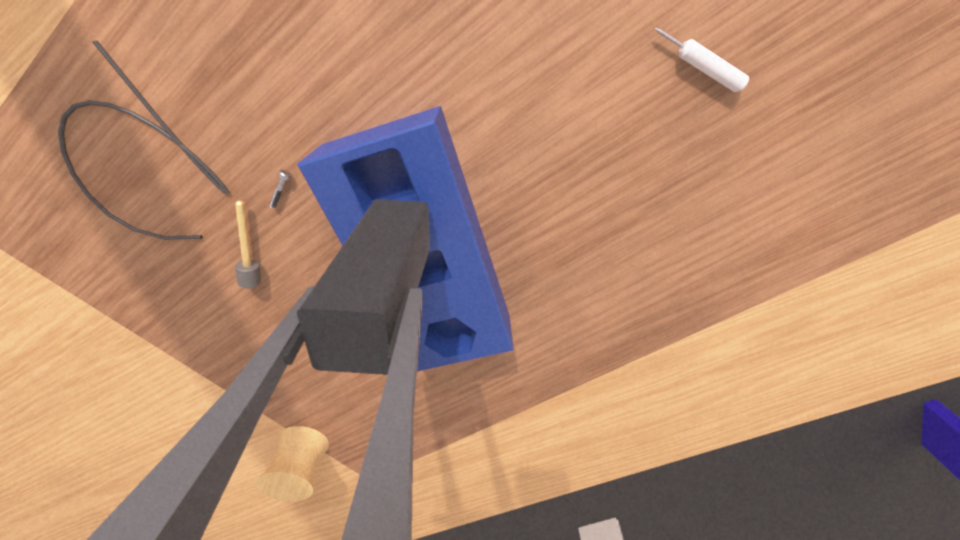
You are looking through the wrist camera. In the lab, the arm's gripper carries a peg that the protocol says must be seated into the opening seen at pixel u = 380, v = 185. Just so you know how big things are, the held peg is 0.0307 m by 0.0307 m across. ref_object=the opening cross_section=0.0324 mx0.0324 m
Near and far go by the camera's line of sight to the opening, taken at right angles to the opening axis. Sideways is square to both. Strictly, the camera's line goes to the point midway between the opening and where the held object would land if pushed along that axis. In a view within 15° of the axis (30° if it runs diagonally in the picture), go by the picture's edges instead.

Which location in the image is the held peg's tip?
[402, 225]
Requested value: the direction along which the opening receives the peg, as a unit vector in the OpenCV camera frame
[-0.01, -0.53, 0.85]
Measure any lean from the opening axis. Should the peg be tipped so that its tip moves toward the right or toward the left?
Its tip should move toward the left.
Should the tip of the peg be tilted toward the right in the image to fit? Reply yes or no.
no
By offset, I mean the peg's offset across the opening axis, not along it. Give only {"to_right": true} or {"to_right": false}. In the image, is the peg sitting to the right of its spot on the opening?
{"to_right": true}
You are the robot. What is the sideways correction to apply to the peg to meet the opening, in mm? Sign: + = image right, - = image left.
-19.6 mm
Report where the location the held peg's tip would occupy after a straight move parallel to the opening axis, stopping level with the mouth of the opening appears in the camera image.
[403, 222]
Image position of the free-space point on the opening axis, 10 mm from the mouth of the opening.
[376, 192]
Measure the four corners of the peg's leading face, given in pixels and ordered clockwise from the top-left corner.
[372, 198], [428, 201], [430, 250], [378, 247]
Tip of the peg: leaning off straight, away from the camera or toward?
Toward
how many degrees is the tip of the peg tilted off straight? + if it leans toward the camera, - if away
+2.3°
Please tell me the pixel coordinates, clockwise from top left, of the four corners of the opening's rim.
[340, 165], [396, 148], [419, 203], [366, 218]
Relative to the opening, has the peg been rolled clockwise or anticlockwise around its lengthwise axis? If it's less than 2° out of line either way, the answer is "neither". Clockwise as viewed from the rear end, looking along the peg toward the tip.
clockwise
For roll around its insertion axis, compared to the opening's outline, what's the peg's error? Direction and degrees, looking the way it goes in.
Clockwise 18.6°
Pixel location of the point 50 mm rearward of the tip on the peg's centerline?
[378, 275]
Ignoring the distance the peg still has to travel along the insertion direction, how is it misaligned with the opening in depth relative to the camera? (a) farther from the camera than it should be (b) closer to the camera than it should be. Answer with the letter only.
a
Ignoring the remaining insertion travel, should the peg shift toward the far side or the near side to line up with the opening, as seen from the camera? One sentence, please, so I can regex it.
It should shift toward the near side.
